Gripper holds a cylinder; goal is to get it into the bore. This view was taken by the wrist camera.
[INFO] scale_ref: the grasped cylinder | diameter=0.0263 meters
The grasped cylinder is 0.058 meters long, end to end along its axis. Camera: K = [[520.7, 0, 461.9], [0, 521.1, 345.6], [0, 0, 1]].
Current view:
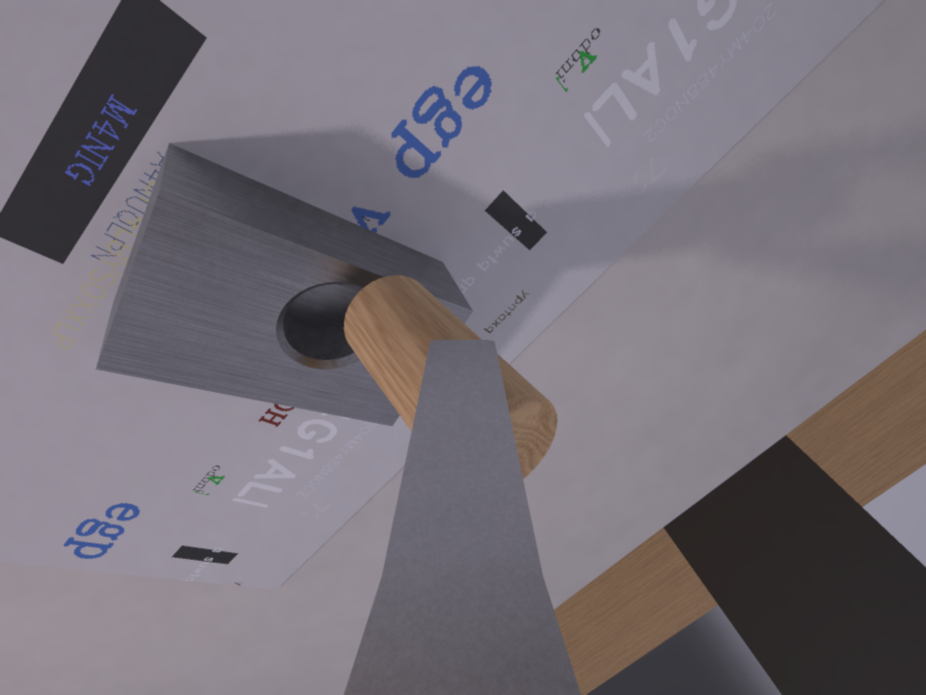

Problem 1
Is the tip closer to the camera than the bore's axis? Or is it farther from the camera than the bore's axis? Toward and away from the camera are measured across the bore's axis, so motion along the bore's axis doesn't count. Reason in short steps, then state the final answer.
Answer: Tip at (389, 318), bore at (332, 328)
Gap along the axis ≈ 6.0 mm
Pushed straight in, it lands at (384, 306)
Its miss has a component of 4.9 px closer to the camera
Scale that way ≈ 2.81 px/mm
Offset = 4.9 / 2.81 = 1.7 mm
Answer: closer
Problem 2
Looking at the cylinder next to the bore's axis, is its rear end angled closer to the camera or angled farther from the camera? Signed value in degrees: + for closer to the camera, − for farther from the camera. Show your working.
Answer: Tip at (389, 318)
20 mm back along its center line: (421, 354)
If it were straight, that would be at (407, 364)
The difference has a component of 3.9 px closer to the camera
At about 2.9 px/mm, that's 3.9 / 2.9 = 1.3 mm
Its rear end leans asin(1.3 / 20) = 4° that way, so its tip points farther from the camera
Answer: 4
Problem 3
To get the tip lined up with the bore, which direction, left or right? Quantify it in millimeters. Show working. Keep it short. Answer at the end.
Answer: Tip at (389, 318), bore at (332, 328)
Gap along the axis ≈ 6.0 mm
Pushed straight in, it lands at (384, 306)
Its miss has a component of 55.7 px right
Scale that way ≈ 3.54 px/mm
Offset = 55.7 / 3.54 = 15.7 mm
Answer: left, 15.7 mm
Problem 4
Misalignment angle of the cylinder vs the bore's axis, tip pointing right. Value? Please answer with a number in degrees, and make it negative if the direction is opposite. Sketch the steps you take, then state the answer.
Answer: Tip at (389, 318)
20 mm back along its center line: (421, 354)
If it were straight, that would be at (407, 364)
The difference has a component of 15.6 px right
At about 3.97 px/mm, that's 15.6 / 3.97 = 3.9 mm
Its rear end leans asin(3.9 / 20) = 11° that way, so its tip points left
Answer: -11
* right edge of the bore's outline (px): (377, 313)
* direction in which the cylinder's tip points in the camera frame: [-0.50, -0.49, 0.71]
